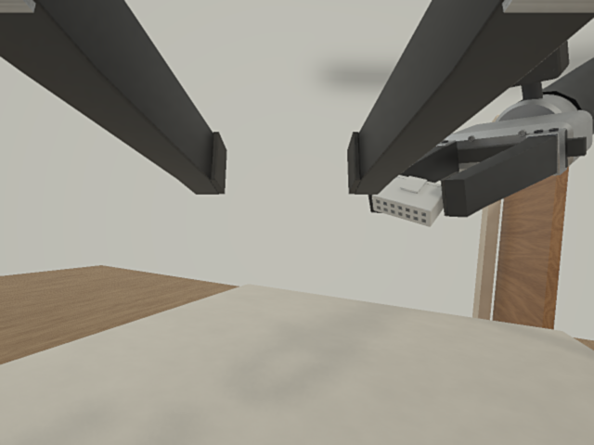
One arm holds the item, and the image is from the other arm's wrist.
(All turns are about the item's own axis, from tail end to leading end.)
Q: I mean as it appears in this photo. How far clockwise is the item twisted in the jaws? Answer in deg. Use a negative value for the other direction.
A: +16

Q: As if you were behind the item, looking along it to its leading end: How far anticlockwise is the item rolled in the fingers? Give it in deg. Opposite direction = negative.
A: +16

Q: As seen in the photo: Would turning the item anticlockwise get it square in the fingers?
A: yes
